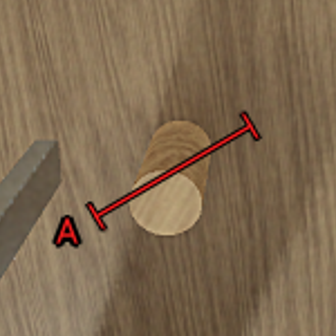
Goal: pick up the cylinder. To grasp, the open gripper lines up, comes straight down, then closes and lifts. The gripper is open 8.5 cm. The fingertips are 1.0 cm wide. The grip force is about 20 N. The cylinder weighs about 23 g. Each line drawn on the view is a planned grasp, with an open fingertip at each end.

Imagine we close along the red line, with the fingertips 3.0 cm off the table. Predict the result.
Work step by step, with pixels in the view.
Open fingertips: [96, 216] and [250, 126]
Way in: clear.
The fingers overlap it by 2.1 cm from their tips.
Width at the pads: 3.0 cm
Once gripped, the pads press on it head-on.
Weight: about 23 g
Center of mass: [173, 173], 0.3 cm horizontally from the middle of where it's gripped
The pads can hold that.
Answer: It's held firmly, and lifts cleanly.
